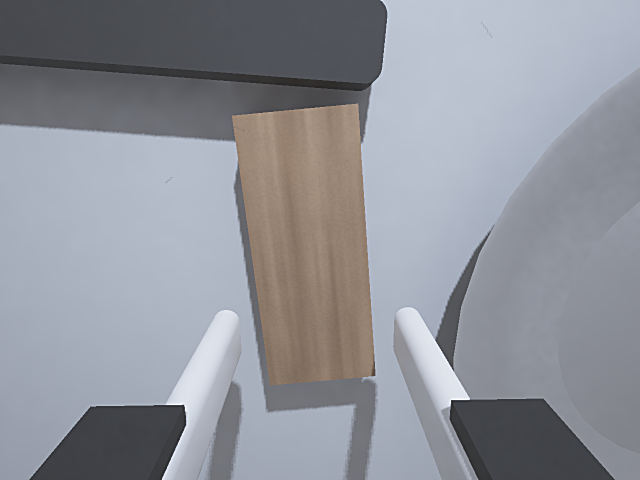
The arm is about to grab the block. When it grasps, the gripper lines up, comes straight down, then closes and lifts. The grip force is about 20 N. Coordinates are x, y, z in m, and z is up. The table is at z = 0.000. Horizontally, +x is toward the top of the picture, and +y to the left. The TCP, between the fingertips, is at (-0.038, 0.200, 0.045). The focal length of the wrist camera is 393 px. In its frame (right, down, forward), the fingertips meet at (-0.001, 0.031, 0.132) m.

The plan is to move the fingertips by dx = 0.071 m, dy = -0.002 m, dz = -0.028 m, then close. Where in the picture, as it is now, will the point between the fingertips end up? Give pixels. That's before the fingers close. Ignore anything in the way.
(322, 115)

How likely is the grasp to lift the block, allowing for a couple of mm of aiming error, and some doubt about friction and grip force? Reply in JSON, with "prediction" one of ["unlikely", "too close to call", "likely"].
{"prediction": "unlikely"}
